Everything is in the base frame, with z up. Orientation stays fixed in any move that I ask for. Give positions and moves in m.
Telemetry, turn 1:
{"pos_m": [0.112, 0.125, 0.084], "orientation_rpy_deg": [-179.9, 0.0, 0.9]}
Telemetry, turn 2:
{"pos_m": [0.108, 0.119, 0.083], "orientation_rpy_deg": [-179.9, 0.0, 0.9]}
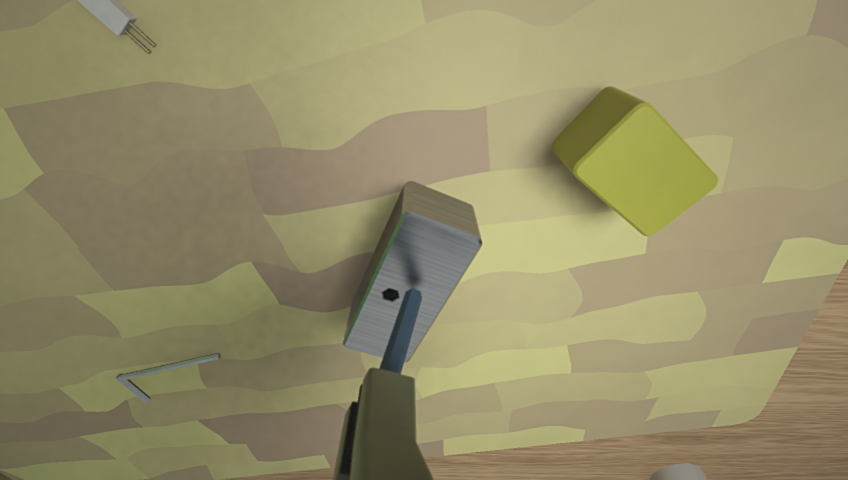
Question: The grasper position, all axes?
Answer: [0.108, 0.119, 0.083]
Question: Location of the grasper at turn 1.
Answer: [0.112, 0.125, 0.084]
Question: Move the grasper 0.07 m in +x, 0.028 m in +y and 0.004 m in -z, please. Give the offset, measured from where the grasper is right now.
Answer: [0.070, 0.028, -0.004]
